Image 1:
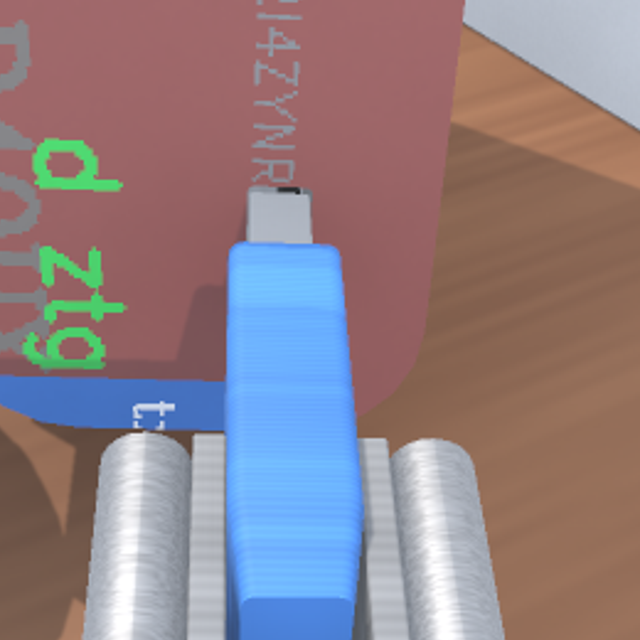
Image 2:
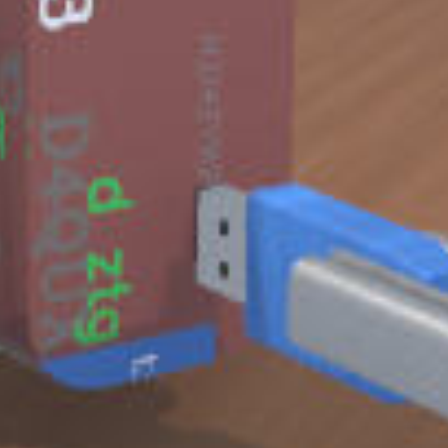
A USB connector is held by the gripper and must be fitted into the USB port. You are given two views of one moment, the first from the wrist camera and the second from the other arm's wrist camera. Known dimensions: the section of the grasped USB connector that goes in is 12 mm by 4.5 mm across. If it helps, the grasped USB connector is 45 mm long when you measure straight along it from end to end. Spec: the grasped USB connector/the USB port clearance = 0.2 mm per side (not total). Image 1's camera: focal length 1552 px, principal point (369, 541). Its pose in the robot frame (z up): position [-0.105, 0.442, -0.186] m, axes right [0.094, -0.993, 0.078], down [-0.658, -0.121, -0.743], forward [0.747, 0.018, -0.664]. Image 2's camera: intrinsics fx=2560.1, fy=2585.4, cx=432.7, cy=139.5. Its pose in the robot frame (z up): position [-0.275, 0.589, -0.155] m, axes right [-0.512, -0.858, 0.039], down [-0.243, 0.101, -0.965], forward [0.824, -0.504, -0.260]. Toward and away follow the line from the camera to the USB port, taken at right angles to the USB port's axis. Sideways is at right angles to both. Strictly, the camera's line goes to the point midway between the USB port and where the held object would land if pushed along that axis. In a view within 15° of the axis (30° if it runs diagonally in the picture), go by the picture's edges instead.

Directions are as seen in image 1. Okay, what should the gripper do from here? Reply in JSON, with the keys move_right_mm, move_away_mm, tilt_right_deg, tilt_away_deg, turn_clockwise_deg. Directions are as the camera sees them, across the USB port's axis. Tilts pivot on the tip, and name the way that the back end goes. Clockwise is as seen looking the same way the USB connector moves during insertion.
{"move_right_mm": 0.1, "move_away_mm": -0.1, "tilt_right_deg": 0, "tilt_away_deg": 0, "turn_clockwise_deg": 0}
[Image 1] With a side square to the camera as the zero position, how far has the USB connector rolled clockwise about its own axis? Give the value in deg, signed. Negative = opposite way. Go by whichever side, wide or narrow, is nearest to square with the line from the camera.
4
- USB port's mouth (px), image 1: (277, 258)
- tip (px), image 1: (276, 260)
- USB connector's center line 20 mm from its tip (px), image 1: (282, 418)
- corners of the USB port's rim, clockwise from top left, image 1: (247, 185), (312, 188), (304, 325), (243, 324)
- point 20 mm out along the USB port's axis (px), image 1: (283, 415)
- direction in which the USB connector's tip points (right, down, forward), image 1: [-0.06, -0.67, 0.74]
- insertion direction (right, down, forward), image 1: [-0.06, -0.67, 0.74]
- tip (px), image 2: (212, 234)
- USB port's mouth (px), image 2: (211, 232)
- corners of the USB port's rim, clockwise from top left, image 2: (196, 187), (228, 181), (226, 277), (194, 283)
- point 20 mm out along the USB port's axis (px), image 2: (309, 275)
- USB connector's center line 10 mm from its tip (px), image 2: (259, 254)
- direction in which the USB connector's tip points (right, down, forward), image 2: [-0.64, -0.22, 0.73]
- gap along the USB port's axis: 0 mm
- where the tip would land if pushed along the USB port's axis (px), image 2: (211, 233)
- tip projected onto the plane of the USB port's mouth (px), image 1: (276, 259)
